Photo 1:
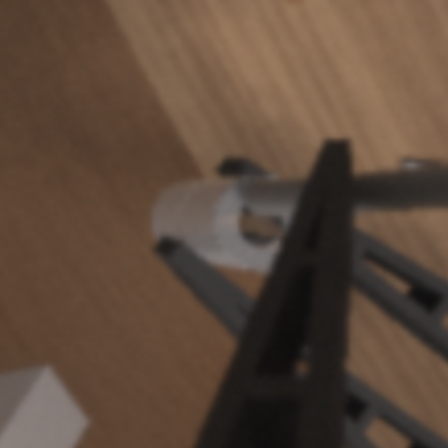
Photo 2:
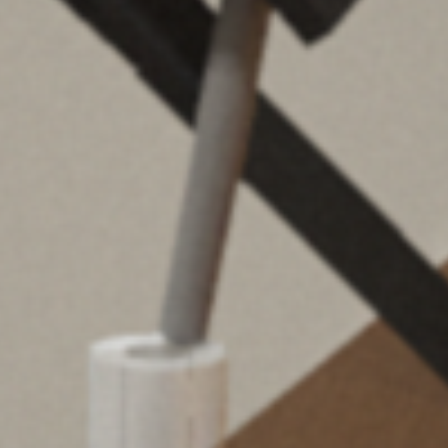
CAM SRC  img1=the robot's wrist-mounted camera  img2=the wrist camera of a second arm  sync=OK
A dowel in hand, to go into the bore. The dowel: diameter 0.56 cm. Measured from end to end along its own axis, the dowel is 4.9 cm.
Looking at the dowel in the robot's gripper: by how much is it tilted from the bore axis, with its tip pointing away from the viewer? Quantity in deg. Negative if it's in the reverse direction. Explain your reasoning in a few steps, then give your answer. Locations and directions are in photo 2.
If it were straight, the dowel would be seen about 76° from end-on
It's seen about 66° from end-on
Its tail end leans 76 - 66 = 10° toward the viewer, so its tip points away from the viewer
=> 10

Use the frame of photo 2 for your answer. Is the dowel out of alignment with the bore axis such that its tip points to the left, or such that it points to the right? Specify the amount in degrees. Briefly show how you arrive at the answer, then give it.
Tip at x=181, y=336
30 mm back along its center line: x=232, y=78
If it were straight, that would be at x=183, y=67
The difference has a component of 47.0 px to the right
At about 9.36 px/mm, that's 47.0 / 9.36 = 5.0 mm
Its tail end leans asin(5.0 / 30) = 10° that way, so its tip points to the left
=> Left, 10°

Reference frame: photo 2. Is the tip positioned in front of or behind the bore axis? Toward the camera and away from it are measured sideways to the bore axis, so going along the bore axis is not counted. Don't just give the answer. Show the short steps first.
Photo 2: tip at x=181, y=336, bore at x=158, y=351
Photo 1: tip at x=259, y=198, bore at x=261, y=222
Let g be the gap along the axis, d the offset away from photo 2's camera, and s the offset to the right in photo 2
s ≈ 2.6 mm
In photo 2 it looks 1.6 mm out along the axis: 0.97 g + 0.25 d = 1.6
In photo 1 it looks -0.4 mm out along the axis: 0.29 g - 0.76 d + 0.58 s = -0.4
Solving: g = 0.9 mm, d = 2.9 mm
=> Behind
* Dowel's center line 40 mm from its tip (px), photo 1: x=427, y=187
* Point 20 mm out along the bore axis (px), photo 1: x=304, y=223
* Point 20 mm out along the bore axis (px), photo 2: x=159, y=170
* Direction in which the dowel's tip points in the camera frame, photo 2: [-0.17, 0.94, 0.29]
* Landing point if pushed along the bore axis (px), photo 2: x=181, y=344
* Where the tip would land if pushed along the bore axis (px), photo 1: x=257, y=198

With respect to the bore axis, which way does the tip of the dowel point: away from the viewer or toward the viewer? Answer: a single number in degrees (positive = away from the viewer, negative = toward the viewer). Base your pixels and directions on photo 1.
-14

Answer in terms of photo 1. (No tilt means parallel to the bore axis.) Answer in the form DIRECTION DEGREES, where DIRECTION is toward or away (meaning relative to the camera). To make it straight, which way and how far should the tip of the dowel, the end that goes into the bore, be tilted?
away 14

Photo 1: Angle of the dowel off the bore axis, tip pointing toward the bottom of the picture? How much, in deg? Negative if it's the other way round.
1
